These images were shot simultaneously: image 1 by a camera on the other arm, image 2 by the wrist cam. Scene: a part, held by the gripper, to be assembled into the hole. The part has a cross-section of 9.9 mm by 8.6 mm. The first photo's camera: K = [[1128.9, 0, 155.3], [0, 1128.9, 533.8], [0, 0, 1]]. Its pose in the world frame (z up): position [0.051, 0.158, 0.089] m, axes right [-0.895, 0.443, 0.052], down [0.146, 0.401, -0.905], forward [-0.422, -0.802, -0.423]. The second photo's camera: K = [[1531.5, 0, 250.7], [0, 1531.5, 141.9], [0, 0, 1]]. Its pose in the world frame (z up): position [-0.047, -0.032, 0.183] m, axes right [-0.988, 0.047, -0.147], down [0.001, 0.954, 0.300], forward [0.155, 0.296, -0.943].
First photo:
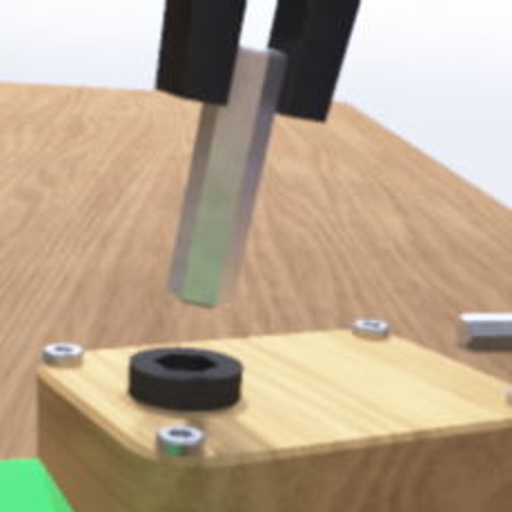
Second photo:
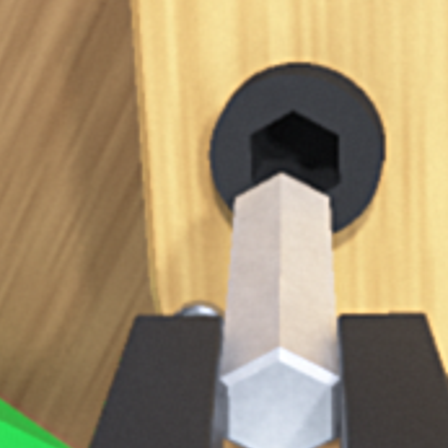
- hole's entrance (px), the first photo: [186, 362]
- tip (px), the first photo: [198, 300]
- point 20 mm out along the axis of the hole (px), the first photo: [195, 226]
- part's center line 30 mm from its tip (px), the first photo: [244, 80]
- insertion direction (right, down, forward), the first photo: [-0.05, 0.90, 0.42]
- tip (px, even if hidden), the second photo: [282, 220]
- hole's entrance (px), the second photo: [295, 159]
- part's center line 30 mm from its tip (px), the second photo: [280, 382]
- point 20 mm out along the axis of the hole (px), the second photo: [267, 231]
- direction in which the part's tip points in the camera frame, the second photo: [0.02, -0.36, 0.93]
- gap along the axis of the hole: 10.1 mm
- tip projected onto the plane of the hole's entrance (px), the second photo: [295, 184]
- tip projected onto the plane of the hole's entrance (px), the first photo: [194, 367]

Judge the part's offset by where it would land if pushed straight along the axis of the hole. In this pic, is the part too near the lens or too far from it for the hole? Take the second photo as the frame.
Too far

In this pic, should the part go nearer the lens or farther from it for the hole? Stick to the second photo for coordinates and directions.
Nearer

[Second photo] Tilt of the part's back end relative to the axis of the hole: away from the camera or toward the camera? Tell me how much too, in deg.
away, 1 degree

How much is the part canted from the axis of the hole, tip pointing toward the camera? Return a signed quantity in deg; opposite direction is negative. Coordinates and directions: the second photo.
+1

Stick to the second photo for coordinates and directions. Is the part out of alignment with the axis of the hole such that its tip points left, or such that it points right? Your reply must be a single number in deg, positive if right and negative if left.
-8

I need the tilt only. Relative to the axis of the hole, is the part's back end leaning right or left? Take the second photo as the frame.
right

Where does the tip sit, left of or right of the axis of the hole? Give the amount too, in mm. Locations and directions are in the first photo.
right, 1.2 mm

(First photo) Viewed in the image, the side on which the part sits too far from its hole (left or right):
Right
